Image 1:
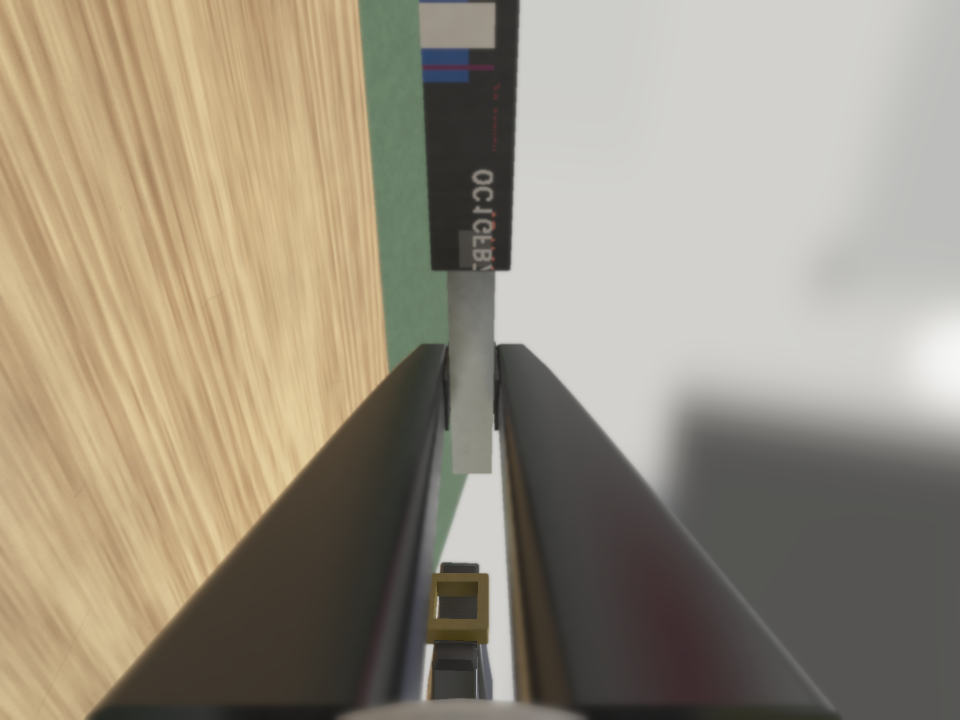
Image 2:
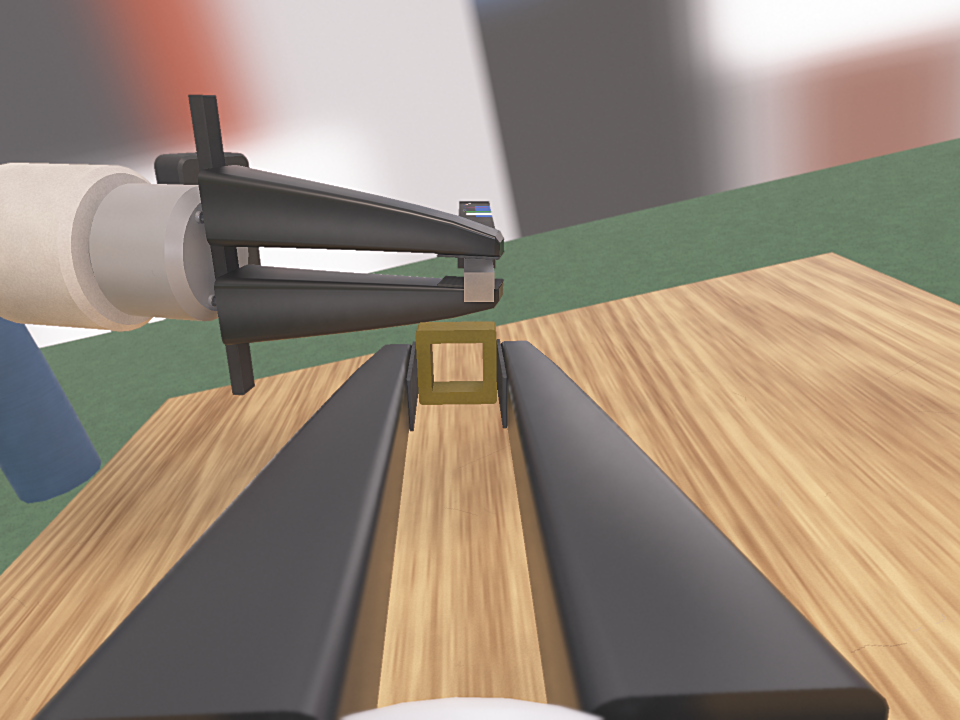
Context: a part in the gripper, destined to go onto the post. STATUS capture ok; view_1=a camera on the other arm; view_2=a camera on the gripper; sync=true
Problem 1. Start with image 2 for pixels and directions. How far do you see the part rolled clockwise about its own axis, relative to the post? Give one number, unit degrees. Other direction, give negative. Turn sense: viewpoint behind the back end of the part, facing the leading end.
-1
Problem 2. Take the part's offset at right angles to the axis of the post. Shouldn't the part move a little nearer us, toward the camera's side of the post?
Yes
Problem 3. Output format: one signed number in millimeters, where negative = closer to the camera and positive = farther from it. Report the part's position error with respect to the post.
5
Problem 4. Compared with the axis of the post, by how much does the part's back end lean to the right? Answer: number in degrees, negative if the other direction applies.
-1
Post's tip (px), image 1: (472, 460)
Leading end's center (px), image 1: (456, 599)
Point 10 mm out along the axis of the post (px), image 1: (472, 486)
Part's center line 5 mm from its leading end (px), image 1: (456, 609)
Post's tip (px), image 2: (479, 287)
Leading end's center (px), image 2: (457, 358)
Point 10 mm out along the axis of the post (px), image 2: (479, 295)
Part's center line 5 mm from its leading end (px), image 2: (457, 364)
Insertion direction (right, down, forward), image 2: [-0.02, -0.37, 0.93]
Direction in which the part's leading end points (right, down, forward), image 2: [0.01, -0.34, 0.94]
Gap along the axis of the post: 53 mm
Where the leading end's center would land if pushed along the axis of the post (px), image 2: (459, 302)
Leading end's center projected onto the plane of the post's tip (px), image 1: (452, 478)
